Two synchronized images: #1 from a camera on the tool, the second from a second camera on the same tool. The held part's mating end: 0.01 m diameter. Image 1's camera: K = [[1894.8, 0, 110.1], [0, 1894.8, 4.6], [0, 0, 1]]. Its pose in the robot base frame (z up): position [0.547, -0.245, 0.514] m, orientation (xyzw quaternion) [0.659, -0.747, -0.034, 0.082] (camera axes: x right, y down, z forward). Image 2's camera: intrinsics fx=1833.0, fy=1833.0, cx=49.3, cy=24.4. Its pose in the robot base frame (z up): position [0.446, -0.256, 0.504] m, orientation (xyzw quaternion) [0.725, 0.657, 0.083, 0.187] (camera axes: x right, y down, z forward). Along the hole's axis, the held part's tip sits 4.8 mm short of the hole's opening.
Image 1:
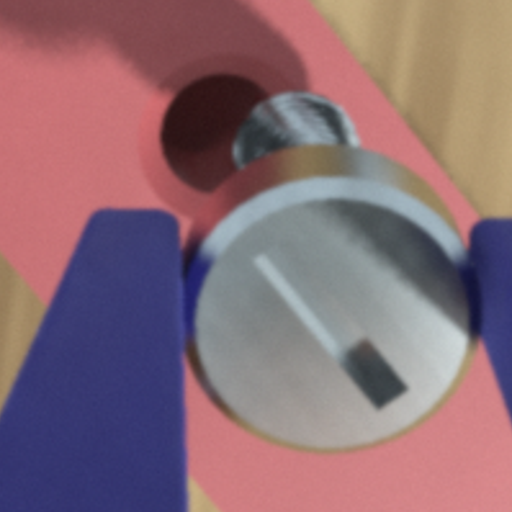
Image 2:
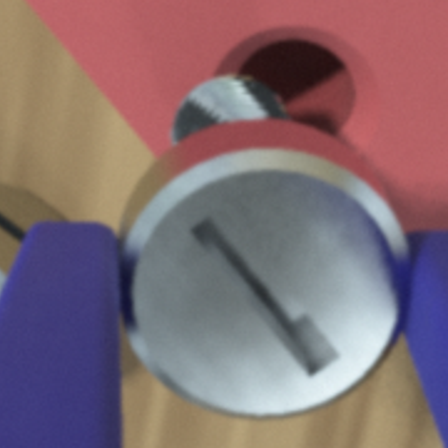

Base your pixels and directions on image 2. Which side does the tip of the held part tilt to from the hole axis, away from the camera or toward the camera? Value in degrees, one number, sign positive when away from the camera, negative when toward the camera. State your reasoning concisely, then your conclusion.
If it were straight, the held part would be seen about 26° from end-on
It's seen about 20° from end-on
Its back end leans 26 - 20 = 6° toward the camera, so its tip points away from the camera
Final answer: +6

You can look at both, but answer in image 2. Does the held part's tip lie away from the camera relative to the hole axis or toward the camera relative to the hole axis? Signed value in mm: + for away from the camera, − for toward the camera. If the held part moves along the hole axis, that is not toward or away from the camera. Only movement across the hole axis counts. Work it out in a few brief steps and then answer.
Image 2: tip at (231, 130), hole at (293, 105)
Image 1: tip at (296, 149), hole at (225, 140)
Let g be the gap along the axis, d the offset away from image 2's camera, and s the offset to the right in image 2
s ≈ -5.0 mm
In image 2 it looks 2.2 mm out along the axis: 0.42 g + 0.91 d + 0.04 s = 2.2
In image 1 it looks 3.5 mm out along the axis: 0.27 g - 0.83 d - 0.49 s = 3.5
Solving: g = 5.0 mm, d = 0.3 mm
Final answer: +0.3
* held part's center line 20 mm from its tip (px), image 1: (317, 250)
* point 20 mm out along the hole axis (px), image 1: (263, 205)
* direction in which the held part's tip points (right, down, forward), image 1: [0.02, -0.27, 0.96]
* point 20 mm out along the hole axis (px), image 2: (292, 220)
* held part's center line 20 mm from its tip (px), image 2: (251, 224)
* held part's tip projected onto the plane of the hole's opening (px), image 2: (233, 105)
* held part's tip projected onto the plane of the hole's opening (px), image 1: (286, 135)
